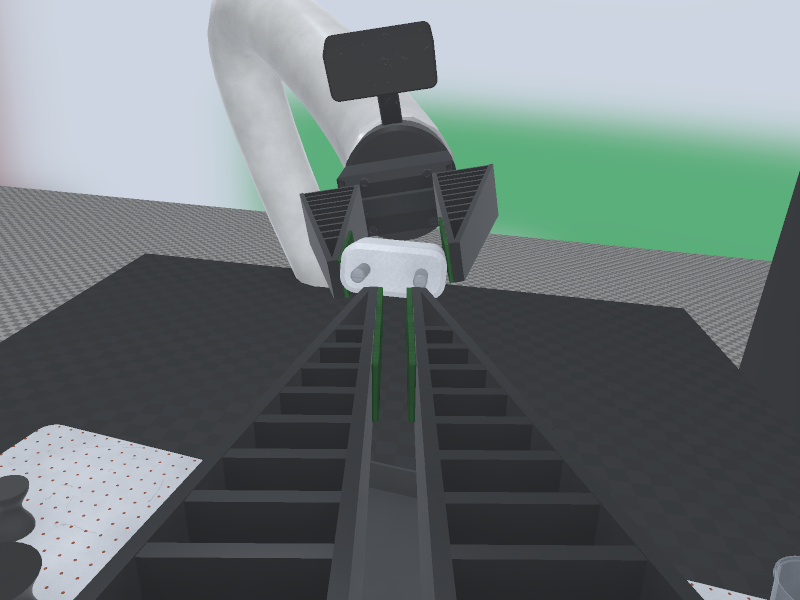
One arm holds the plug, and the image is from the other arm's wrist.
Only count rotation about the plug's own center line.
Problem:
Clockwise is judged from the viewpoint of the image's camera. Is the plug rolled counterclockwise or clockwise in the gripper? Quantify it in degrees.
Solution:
14° clockwise

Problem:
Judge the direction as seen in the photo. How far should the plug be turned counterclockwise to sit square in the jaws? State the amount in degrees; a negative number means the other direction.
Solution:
14

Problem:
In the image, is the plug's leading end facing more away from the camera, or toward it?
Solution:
toward

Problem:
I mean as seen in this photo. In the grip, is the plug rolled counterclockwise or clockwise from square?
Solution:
clockwise

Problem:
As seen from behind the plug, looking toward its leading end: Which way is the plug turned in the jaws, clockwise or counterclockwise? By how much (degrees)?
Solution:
14° counterclockwise
